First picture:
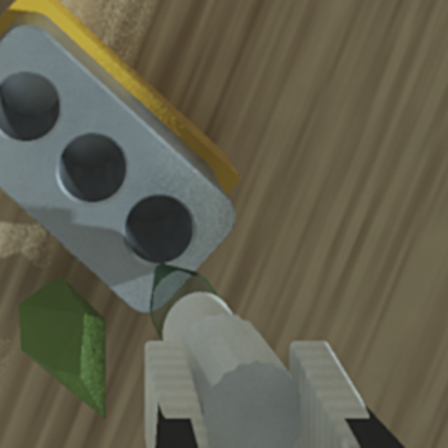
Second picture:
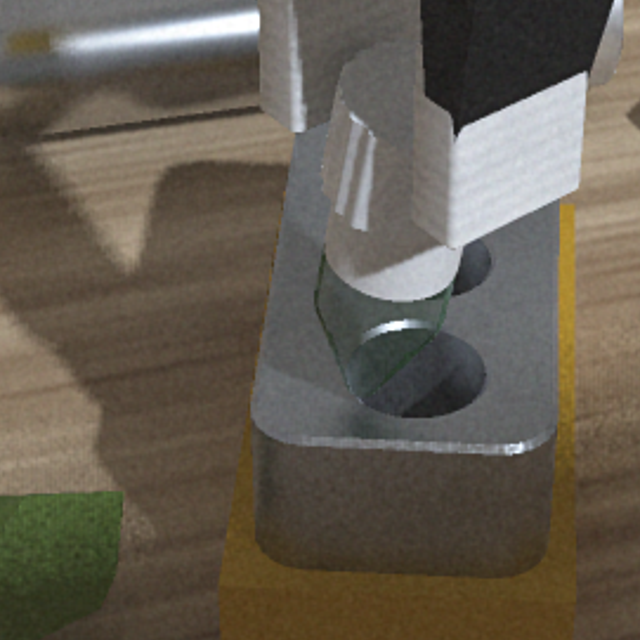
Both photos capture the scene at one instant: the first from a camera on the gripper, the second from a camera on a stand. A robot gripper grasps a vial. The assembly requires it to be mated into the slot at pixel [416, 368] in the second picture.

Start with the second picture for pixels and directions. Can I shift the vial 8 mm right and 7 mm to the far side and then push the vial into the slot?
No. Tilt the vial's rear end 9° left and 6° to the far side, pivoting on its leading end. Then make that move, and push it straight in.

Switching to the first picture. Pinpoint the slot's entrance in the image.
[159, 230]

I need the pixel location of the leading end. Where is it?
[161, 271]

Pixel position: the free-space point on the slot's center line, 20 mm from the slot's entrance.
[171, 274]

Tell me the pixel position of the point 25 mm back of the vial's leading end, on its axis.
[197, 328]

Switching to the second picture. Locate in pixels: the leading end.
[361, 385]

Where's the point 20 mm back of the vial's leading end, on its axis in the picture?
[384, 282]

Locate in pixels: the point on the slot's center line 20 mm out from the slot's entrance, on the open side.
[419, 253]

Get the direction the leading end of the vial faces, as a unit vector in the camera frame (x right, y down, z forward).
[-0.19, 0.71, 0.68]

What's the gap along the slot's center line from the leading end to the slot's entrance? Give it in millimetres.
2 mm

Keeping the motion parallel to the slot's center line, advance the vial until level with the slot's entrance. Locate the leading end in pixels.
[361, 398]

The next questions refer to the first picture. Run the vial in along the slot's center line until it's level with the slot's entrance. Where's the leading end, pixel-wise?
[160, 266]
